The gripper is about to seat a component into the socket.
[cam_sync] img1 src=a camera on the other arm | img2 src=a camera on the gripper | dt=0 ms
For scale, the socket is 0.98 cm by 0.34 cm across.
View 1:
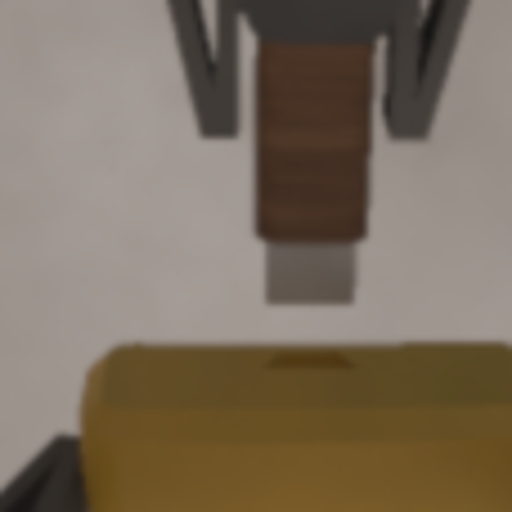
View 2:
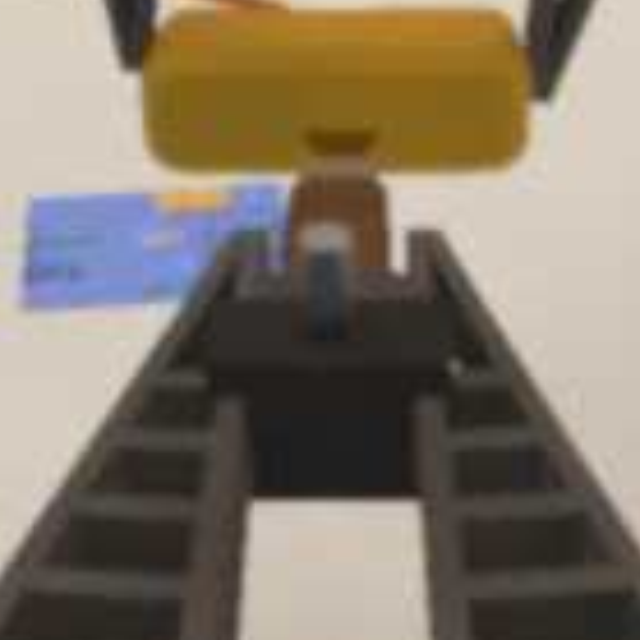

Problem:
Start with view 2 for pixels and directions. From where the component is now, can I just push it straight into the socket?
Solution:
Yes. It's lined up and straight, so slide it straight in.

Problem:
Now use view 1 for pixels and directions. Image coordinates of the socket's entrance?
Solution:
[309, 360]

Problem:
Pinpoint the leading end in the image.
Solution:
[309, 298]

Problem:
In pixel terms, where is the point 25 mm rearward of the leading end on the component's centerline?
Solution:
[315, 58]

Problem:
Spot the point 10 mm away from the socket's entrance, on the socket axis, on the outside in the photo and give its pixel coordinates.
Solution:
[310, 273]

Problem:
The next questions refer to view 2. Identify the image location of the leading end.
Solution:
[339, 171]

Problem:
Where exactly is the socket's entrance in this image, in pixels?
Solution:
[340, 143]

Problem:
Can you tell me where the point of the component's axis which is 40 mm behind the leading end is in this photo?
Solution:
[333, 383]

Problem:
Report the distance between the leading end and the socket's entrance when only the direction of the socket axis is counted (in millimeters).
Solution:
7.3 mm

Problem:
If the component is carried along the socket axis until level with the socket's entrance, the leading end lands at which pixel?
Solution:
[340, 143]

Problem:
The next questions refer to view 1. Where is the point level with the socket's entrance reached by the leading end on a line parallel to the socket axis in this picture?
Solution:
[309, 360]
